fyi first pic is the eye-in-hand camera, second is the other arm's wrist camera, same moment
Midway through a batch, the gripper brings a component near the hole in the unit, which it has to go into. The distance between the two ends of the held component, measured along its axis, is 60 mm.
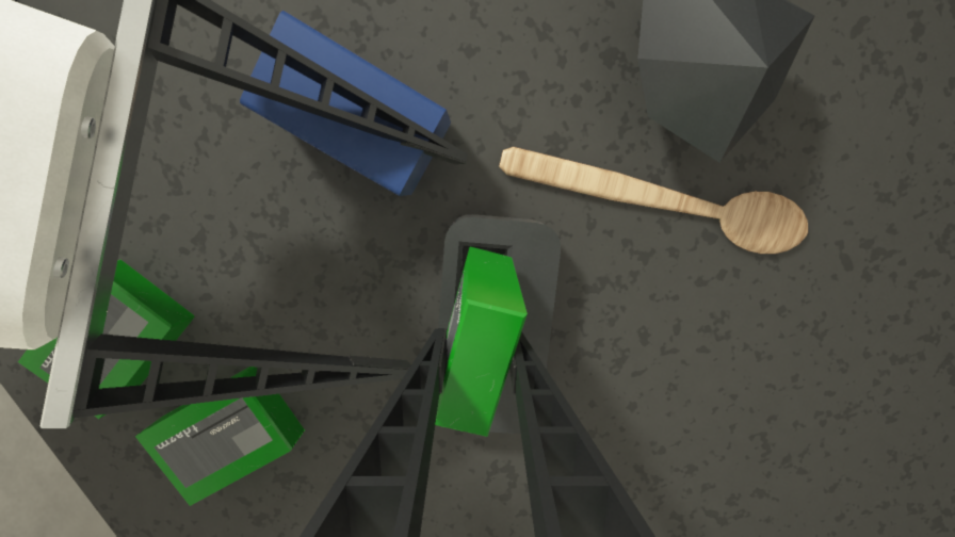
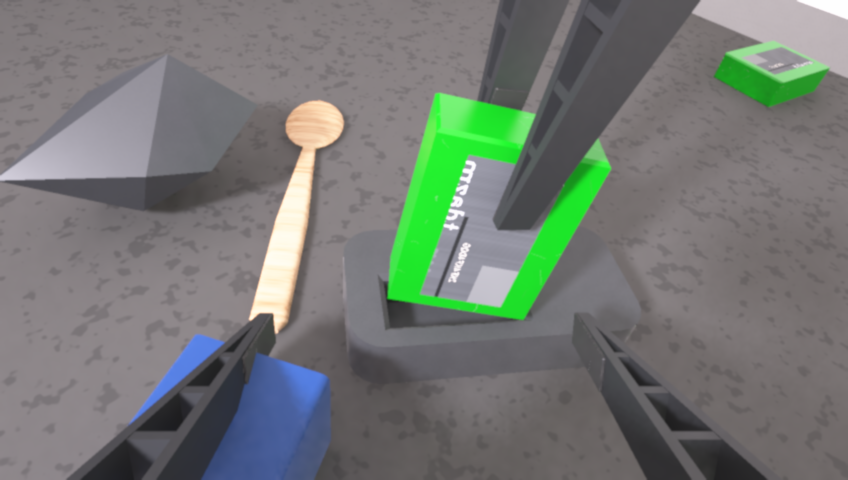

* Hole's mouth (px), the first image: (481, 298)
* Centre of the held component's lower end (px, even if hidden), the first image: (477, 298)
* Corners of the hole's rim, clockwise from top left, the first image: (462, 246), (508, 249), (498, 347), (455, 344)
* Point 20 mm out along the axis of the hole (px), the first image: (481, 310)
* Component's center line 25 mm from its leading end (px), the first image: (477, 323)
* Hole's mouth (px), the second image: (454, 296)
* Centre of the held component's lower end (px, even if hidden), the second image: (454, 289)
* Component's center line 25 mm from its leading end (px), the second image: (478, 231)
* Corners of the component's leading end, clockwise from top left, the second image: (392, 260), (513, 281), (519, 318), (390, 298)
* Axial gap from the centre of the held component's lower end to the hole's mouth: 6 mm
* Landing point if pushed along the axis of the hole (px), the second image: (452, 300)
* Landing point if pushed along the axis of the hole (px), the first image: (477, 295)
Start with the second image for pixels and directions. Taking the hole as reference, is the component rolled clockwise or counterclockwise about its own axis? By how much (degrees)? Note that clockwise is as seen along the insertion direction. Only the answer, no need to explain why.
9.9° clockwise
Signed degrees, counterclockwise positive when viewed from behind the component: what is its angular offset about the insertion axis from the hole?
-9.9
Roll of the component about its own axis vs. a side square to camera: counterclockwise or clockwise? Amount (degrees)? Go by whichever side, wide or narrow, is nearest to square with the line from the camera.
18.8° counterclockwise
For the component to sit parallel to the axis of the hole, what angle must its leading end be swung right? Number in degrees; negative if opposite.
6.3
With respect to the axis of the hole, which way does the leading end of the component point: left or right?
Left
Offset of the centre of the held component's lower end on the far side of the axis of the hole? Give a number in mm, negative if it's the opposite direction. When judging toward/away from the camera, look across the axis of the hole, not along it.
-2
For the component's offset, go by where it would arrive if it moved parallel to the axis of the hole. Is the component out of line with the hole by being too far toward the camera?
Yes
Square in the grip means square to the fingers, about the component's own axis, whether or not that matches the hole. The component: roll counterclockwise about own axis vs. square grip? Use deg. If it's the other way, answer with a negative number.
-14.8
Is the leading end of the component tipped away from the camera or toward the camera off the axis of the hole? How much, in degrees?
2.7° toward
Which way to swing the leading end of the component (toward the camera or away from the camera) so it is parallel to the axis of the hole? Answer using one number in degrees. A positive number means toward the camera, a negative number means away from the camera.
-2.7
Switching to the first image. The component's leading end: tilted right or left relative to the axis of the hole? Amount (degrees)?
0.5° right
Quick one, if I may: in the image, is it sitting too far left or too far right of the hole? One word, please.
left
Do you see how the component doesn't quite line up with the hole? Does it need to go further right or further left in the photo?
It needs to go further right.
